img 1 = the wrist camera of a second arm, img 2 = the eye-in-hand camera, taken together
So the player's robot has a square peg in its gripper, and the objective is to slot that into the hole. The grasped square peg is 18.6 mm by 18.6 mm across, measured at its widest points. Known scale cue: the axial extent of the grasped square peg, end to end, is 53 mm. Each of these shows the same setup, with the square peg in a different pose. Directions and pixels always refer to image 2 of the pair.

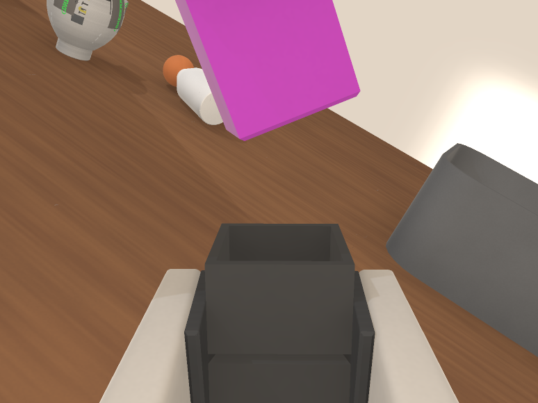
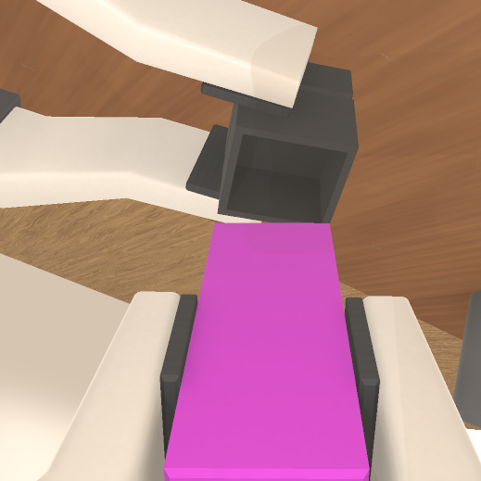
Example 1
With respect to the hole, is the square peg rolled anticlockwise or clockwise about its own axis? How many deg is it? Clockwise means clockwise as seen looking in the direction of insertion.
anticlockwise, 11.9°
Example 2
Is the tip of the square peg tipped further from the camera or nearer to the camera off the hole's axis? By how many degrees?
further, 20.4°
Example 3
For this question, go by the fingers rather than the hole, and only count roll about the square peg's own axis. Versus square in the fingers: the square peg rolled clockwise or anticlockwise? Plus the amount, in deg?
anticlockwise, 1.0°
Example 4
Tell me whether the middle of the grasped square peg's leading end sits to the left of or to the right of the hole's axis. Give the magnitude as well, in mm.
left, 2 mm
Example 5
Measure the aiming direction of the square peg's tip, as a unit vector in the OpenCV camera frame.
[0.01, -0.40, 0.92]

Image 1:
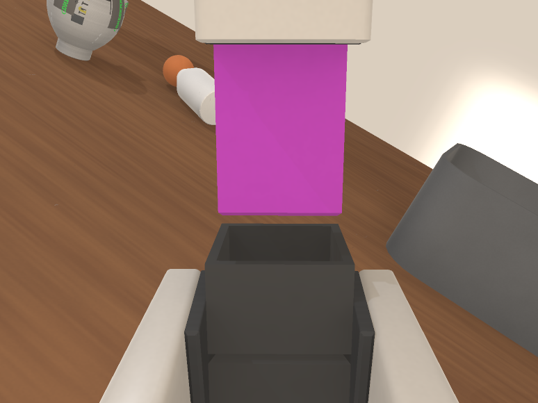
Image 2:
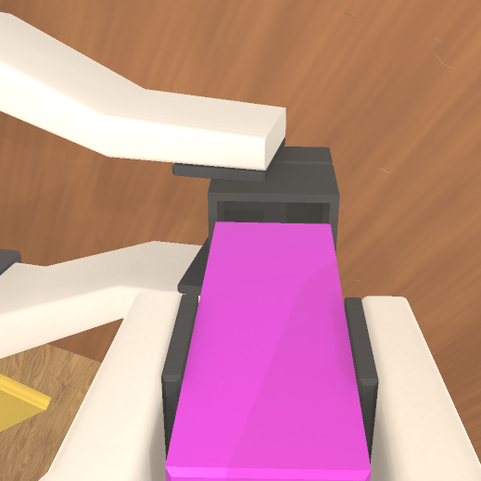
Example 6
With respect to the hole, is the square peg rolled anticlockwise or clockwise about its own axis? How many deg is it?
0.0°
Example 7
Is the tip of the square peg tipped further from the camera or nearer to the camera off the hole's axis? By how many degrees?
0.0°
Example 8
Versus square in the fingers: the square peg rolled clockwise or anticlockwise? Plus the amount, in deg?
0.0°
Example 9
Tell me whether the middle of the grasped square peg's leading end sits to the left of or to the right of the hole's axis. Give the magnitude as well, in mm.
0 mm
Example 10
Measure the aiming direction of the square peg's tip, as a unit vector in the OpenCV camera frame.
[0.01, -0.40, 0.92]

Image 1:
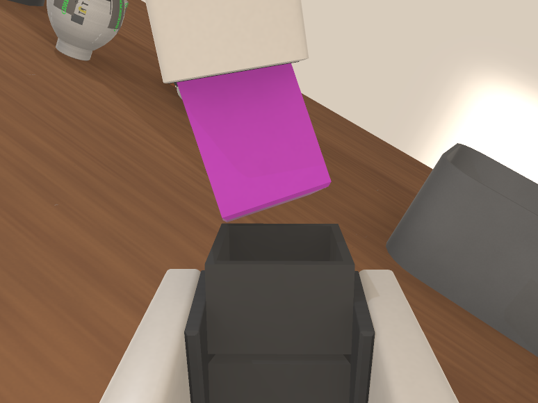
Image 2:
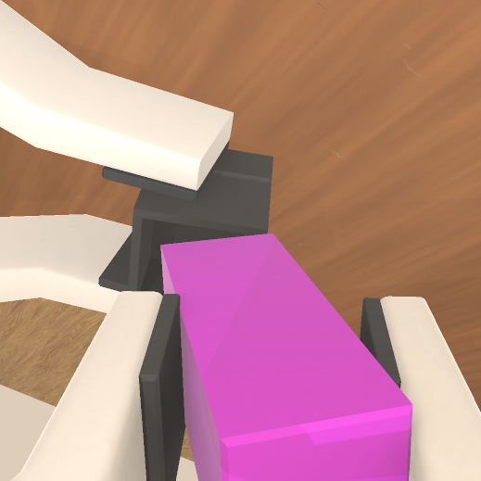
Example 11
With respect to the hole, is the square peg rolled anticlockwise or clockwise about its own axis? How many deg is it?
anticlockwise, 8.8°
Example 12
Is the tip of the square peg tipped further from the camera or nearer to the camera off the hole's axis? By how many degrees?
further, 19.8°
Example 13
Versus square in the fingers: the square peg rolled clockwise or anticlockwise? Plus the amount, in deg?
anticlockwise, 2.2°
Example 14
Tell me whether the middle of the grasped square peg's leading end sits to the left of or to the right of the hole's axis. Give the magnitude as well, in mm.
right, 5 mm
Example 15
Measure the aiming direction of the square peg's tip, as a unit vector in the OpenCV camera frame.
[-0.26, -0.27, 0.93]

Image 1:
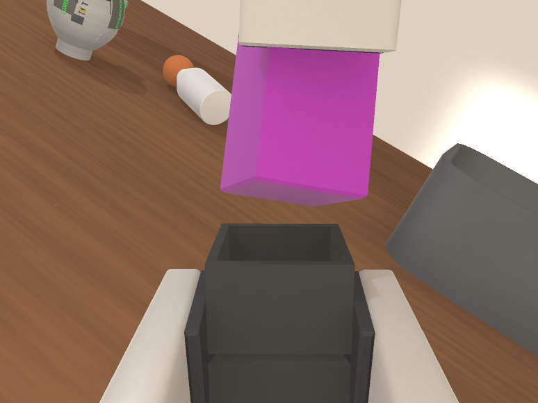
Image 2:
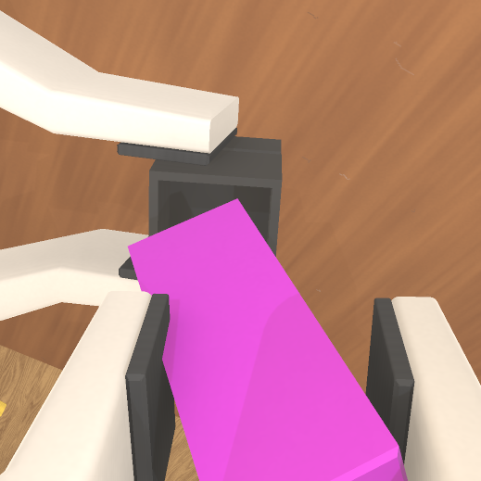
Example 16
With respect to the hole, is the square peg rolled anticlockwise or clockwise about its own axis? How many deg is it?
anticlockwise, 21.4°
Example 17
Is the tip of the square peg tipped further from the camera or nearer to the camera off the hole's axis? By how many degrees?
nearer, 2.5°
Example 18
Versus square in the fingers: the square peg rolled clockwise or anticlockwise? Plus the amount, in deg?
anticlockwise, 17.1°
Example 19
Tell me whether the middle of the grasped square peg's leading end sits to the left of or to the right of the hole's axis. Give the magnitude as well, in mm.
left, 1 mm
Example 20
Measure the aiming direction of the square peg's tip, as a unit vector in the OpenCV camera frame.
[-0.34, -0.45, 0.83]

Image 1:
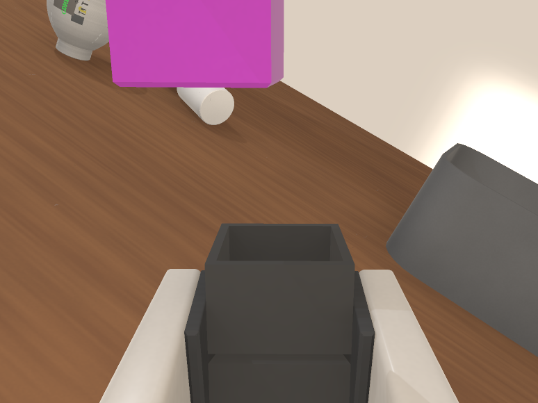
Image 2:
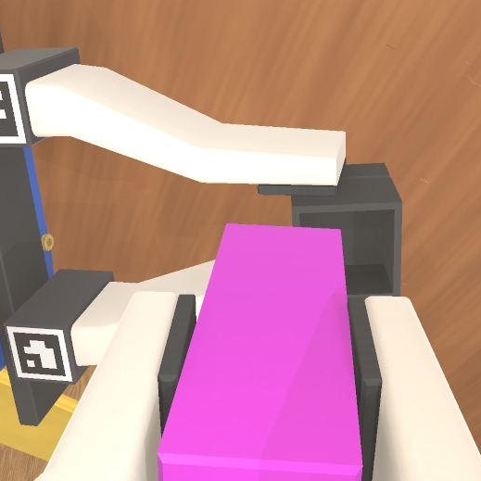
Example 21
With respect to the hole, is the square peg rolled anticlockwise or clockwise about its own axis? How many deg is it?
clockwise, 4.7°
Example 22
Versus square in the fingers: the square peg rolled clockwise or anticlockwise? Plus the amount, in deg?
clockwise, 0.7°
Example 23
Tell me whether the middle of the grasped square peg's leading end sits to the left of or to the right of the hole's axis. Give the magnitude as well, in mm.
left, 13 mm
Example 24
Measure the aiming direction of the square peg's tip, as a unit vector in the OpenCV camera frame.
[0.05, -0.37, 0.93]
